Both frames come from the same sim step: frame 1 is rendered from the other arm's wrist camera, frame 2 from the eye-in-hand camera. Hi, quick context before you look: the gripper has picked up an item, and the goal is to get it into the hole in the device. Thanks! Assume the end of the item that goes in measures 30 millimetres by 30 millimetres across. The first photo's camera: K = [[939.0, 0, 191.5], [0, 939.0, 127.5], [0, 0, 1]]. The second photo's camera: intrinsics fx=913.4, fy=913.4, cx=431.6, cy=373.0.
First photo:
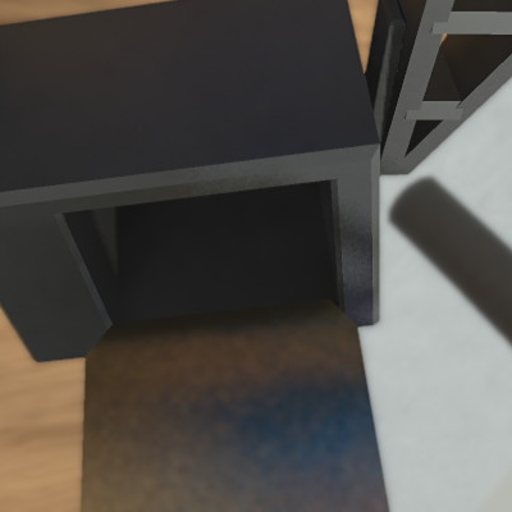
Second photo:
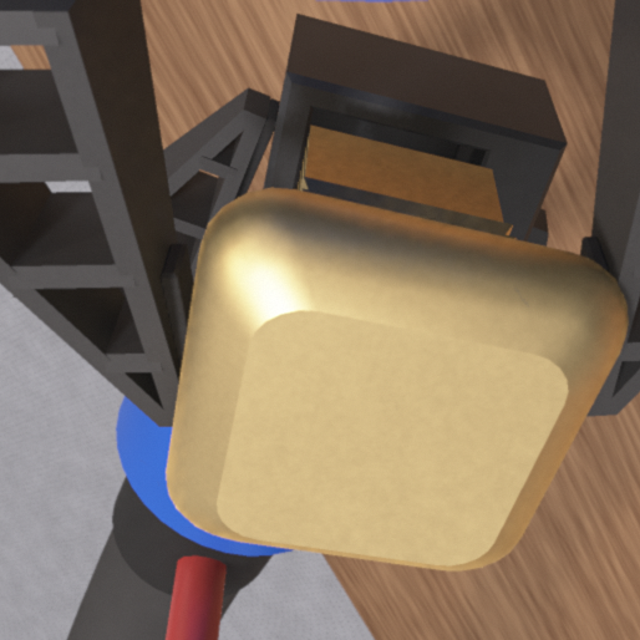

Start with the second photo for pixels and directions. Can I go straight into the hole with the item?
Not yet. Move the item 5 mm away from the camera. Then push it straight in.
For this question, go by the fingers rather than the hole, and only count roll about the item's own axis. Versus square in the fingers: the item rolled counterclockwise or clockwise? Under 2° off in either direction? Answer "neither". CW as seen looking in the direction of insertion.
Clockwise
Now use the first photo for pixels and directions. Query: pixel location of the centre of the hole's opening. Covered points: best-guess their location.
(212, 271)
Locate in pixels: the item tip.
(232, 359)
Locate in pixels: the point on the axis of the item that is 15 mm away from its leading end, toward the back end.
(242, 480)
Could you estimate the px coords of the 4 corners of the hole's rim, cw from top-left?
(61, 216), (331, 183), (340, 316), (118, 341)
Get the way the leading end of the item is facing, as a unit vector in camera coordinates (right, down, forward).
[-0.04, -0.77, 0.64]
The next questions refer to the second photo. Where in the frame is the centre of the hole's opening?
(379, 207)
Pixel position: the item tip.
(380, 211)
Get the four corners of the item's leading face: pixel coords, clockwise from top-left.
(324, 129), (469, 164), (429, 283), (295, 255)
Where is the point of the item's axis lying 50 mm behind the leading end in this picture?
(383, 403)
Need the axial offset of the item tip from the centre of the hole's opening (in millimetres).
10 mm
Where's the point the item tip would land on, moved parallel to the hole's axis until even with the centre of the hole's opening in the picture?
(379, 183)
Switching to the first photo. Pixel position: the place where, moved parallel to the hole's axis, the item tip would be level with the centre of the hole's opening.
(227, 289)
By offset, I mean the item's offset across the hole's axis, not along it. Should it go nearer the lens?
Yes
